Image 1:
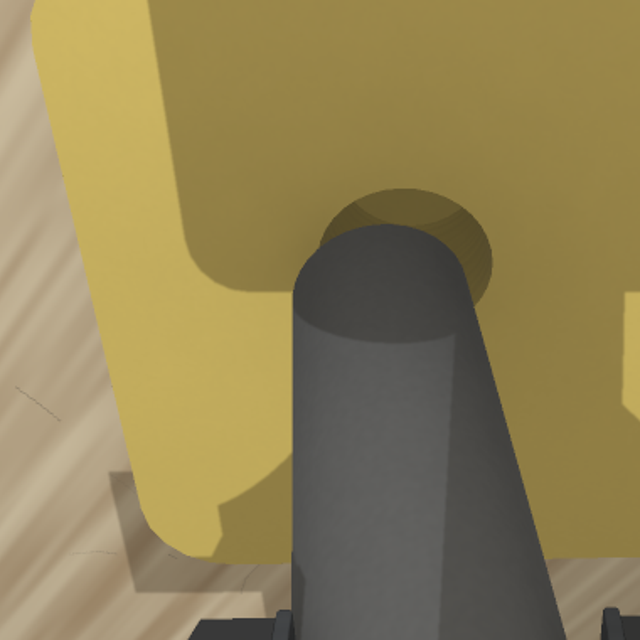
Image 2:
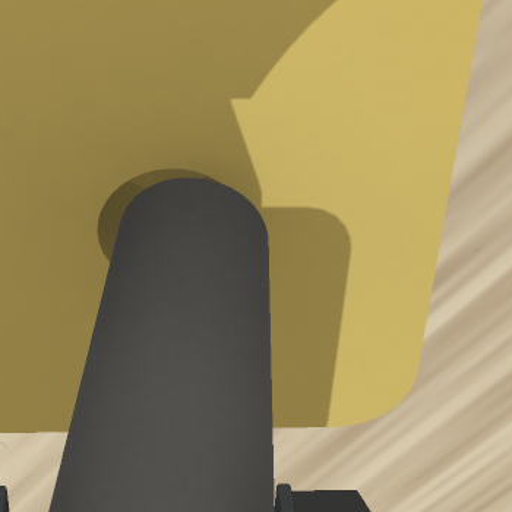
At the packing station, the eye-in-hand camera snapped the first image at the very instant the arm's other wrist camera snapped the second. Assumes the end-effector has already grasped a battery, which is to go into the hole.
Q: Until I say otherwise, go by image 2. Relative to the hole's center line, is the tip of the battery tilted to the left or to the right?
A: Right
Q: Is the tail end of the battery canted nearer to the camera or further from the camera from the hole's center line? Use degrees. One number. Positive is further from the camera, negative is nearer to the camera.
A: -1
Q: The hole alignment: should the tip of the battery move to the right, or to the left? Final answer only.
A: Left
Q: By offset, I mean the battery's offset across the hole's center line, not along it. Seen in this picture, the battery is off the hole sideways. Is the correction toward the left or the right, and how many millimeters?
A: Toward the left, 2.6 mm
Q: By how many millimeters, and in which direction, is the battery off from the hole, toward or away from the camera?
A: 1.3 mm toward the camera
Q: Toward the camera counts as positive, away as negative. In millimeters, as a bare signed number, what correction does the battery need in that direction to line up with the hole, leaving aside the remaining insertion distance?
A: -1.3
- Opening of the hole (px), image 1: (405, 264)
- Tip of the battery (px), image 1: (380, 296)
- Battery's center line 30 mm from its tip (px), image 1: (412, 532)
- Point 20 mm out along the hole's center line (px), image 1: (398, 394)
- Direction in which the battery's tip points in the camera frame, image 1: [-0.13, -0.45, 0.88]
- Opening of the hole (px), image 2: (171, 230)
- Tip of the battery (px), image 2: (192, 238)
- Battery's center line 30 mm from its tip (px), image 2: (170, 445)
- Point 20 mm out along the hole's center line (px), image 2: (179, 348)
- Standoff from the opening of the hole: 3.6 mm
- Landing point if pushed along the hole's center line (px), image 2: (191, 220)
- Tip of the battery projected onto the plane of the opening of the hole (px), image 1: (382, 276)
